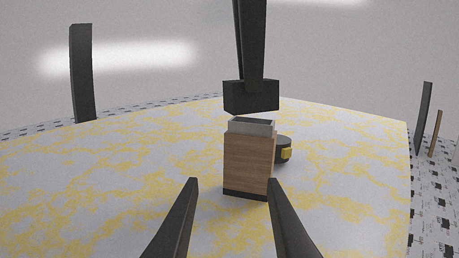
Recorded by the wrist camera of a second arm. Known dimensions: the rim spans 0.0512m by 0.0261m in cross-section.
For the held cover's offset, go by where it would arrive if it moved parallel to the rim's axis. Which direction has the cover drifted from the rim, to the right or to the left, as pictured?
It has drifted to the left.
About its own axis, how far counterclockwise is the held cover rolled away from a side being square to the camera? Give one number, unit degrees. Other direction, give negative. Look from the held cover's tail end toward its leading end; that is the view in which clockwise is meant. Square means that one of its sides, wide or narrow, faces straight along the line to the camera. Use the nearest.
26
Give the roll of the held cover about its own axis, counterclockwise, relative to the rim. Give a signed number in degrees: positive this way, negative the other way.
38
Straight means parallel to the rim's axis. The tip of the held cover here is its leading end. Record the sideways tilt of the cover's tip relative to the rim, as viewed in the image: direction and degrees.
Right, 4°
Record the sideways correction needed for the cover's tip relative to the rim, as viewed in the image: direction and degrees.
Left, 4°
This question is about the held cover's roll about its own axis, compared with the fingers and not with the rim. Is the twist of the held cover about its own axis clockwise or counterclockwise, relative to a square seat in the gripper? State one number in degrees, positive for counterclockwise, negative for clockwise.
18
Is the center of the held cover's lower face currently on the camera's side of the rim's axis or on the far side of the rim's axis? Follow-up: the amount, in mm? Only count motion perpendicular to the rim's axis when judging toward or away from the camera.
Unclear from this view: probably between 18.0 mm to the camera's side and 1.0 mm to the far side. I'd look again from closer, or from another side.
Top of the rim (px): (252, 120)
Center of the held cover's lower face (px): (251, 110)
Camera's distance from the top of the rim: 26.5 cm
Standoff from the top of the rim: 13.3 mm
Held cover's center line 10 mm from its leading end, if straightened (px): (251, 101)
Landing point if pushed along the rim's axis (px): (250, 121)
